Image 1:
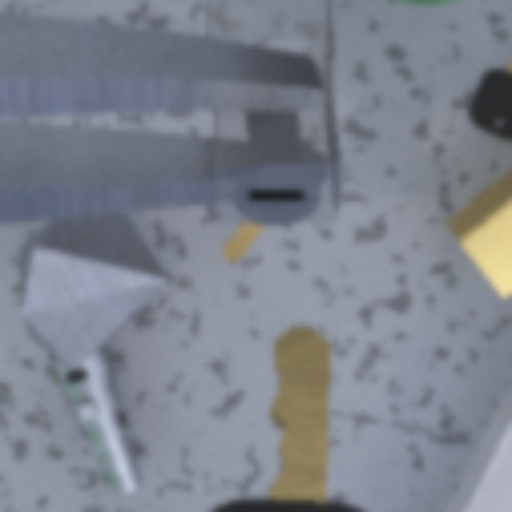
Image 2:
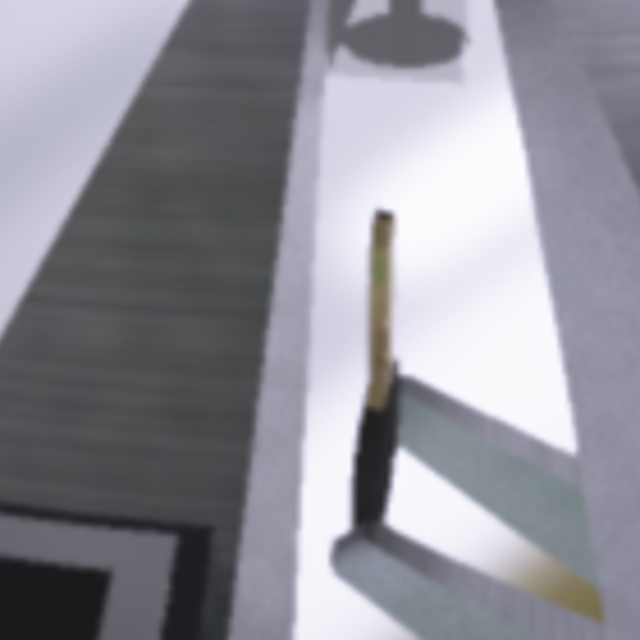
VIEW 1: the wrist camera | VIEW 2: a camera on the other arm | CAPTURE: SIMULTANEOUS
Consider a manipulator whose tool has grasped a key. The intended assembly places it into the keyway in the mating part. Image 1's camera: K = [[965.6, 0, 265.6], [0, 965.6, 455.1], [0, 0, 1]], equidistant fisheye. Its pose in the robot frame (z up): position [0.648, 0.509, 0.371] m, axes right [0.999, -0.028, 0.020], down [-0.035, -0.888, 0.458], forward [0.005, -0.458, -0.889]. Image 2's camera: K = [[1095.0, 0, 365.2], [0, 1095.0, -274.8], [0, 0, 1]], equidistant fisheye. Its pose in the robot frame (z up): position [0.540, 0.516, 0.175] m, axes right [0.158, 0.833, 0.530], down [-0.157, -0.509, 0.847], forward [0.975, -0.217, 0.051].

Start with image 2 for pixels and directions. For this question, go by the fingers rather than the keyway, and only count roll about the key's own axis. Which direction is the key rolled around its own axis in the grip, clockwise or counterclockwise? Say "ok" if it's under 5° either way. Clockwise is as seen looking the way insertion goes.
ok
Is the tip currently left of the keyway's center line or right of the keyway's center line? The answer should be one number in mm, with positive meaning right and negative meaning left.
-2
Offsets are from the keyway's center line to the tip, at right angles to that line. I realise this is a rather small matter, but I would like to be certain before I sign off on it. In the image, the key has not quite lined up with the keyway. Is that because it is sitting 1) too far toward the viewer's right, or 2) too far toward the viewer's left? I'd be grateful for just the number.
2
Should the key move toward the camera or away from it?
toward
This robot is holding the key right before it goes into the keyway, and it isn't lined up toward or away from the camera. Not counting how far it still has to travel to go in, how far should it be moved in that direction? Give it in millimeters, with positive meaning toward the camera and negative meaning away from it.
+3 mm
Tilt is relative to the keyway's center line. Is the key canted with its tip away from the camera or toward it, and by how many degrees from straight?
Tip away from the camera, 5°
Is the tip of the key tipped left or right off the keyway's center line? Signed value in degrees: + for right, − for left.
0
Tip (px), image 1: [301, 331]
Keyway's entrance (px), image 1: [276, 195]
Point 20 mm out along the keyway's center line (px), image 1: [281, 287]
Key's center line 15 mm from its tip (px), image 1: [297, 415]
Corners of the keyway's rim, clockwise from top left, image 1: [248, 189], [304, 188], [304, 201], [248, 202]
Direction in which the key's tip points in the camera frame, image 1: [0.06, -0.86, 0.50]
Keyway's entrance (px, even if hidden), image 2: [405, 38]
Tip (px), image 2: [383, 214]
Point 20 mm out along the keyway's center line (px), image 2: [402, 184]
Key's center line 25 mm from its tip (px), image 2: [379, 367]
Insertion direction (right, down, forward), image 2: [0.01, -0.99, -0.16]
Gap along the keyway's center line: 26 mm
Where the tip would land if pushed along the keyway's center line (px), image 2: [386, 27]
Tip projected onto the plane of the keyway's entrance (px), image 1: [292, 205]
